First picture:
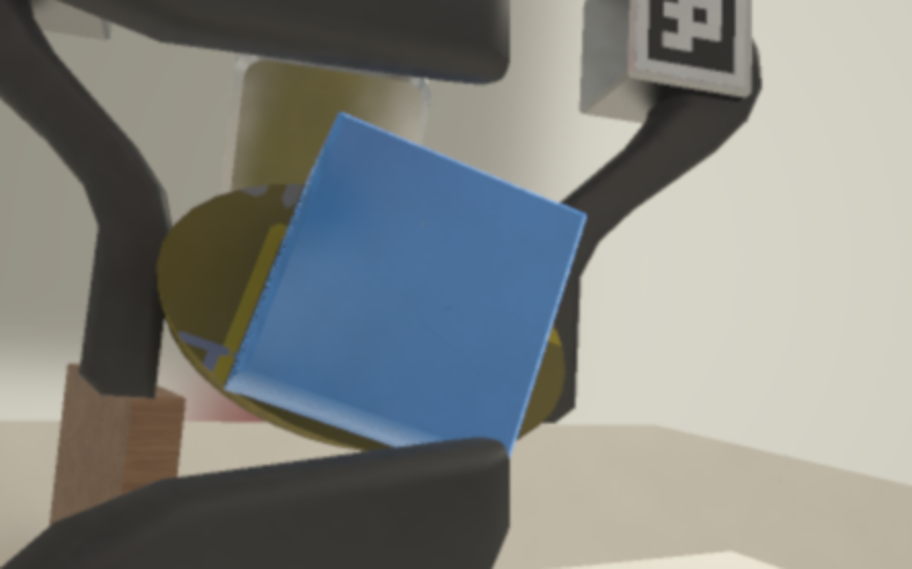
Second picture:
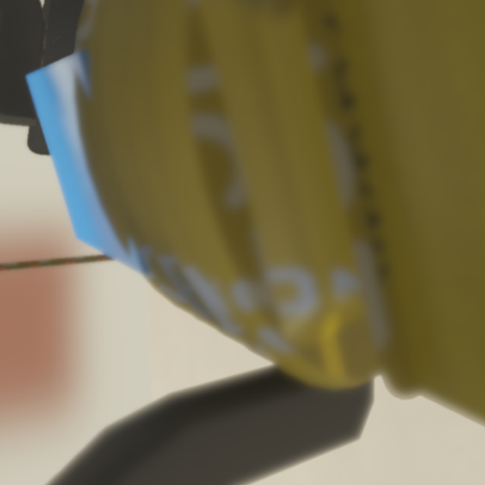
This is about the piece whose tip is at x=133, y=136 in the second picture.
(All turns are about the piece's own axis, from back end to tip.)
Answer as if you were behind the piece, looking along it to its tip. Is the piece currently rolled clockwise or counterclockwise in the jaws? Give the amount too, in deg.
counterclockwise, 15.4°

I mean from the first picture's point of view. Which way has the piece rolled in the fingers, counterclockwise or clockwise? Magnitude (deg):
clockwise, 15.4°

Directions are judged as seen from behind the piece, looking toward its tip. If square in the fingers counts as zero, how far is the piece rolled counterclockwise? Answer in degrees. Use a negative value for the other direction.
15.4
